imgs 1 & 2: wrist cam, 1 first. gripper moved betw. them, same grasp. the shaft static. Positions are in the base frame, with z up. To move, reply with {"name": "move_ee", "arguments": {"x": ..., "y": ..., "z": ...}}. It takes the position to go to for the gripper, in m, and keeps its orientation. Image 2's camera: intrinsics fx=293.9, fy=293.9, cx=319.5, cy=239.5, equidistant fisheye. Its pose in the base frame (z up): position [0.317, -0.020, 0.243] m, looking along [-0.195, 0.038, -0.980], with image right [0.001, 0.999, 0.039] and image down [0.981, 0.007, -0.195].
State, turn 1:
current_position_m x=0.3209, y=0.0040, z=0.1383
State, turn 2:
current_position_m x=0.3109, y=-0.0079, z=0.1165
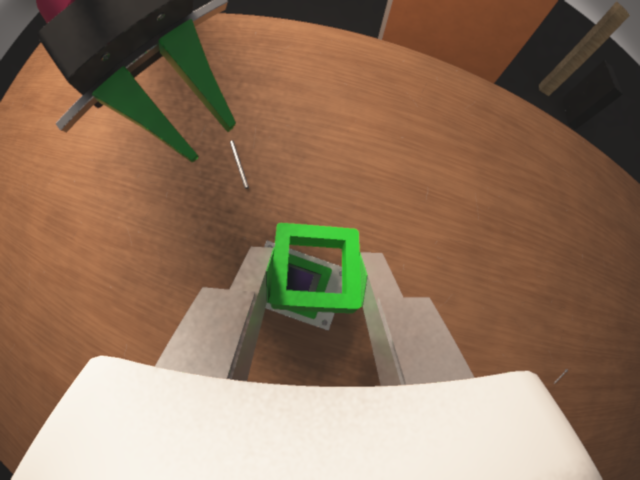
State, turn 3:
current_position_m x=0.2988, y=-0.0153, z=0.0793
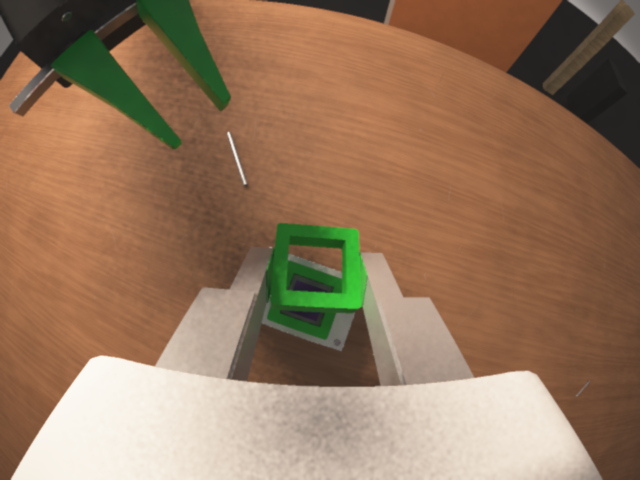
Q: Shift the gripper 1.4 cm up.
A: {"name": "move_ee", "arguments": {"x": 0.2988, "y": -0.0153, "z": 0.0933}}

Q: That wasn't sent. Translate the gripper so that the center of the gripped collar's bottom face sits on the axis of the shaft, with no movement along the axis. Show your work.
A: Now at x=0.2988, y=-0.0153, z=0.0793
Move by x=0.0162, y=-0.0047, z=0.0000
x: 0.2988 + 0.0162 = 0.3150
y: -0.0153 - 0.0047 = -0.0200
z: 0.0793 + 0.0000 = 0.0793
=> {"name": "move_ee", "arguments": {"x": 0.3150, "y": -0.0200, "z": 0.0793}}

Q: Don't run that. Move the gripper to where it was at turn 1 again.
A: {"name": "move_ee", "arguments": {"x": 0.3209, "y": 0.0040, "z": 0.1383}}
